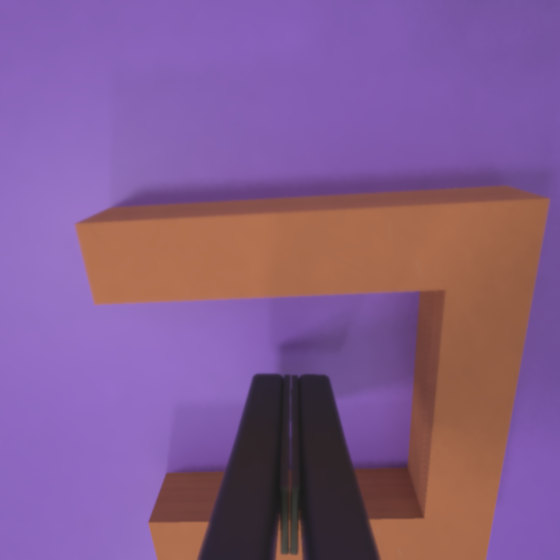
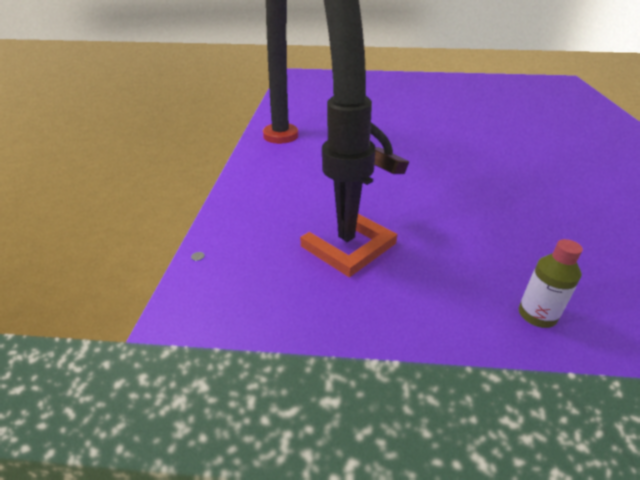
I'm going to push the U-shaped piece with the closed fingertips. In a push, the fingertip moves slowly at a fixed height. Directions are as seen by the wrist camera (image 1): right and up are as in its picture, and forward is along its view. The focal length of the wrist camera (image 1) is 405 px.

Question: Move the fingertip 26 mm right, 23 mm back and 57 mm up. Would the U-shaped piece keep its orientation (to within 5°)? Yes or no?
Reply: No

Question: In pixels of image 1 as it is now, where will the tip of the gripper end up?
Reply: (399, 197)

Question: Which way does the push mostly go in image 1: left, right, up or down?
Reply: up
